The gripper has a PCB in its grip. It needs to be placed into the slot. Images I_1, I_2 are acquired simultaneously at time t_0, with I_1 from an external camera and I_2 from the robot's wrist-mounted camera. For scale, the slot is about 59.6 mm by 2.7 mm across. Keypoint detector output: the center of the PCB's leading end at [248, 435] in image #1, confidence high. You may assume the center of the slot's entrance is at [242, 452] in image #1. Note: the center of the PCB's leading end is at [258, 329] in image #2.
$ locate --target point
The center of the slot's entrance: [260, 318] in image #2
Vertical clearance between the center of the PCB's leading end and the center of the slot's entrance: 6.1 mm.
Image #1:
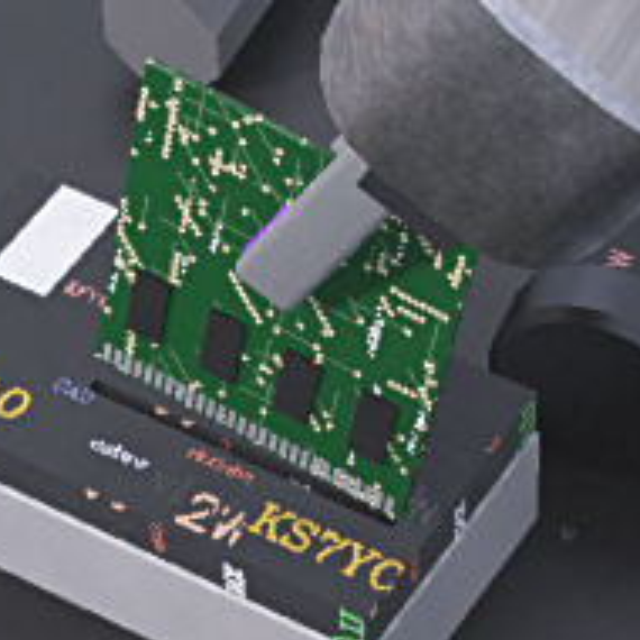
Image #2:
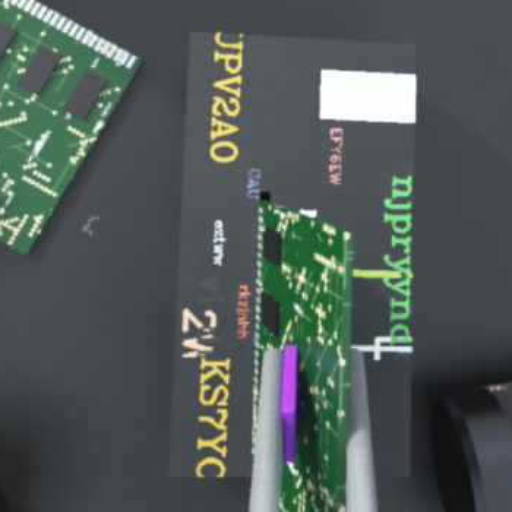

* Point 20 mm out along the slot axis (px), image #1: [235, 370]
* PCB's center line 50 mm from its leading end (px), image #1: [300, 204]
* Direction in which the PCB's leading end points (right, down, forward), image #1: [-0.20, 0.62, 0.76]
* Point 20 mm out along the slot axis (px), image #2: [265, 326]
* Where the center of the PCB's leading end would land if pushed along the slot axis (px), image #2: [257, 327]
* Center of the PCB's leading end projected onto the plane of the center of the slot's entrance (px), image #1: [250, 459]
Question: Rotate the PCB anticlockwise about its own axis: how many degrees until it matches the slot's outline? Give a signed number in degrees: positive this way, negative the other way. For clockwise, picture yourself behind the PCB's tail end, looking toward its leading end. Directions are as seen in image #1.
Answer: -1
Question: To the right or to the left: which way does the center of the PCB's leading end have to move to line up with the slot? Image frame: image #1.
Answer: Left
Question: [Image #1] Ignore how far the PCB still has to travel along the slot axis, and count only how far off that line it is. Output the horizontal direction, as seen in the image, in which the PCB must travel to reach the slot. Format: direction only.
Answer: left
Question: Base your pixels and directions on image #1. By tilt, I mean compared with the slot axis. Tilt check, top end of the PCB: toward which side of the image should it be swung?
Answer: Left
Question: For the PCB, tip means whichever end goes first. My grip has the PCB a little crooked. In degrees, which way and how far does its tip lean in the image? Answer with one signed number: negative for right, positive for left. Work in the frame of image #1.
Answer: 12°
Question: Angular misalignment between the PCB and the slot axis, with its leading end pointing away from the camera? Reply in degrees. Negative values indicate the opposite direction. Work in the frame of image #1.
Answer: -4
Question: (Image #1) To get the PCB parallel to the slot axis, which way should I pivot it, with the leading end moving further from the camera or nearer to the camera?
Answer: Further
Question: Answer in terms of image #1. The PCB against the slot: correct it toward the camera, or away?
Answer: away
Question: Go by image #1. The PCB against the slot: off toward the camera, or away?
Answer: toward the camera
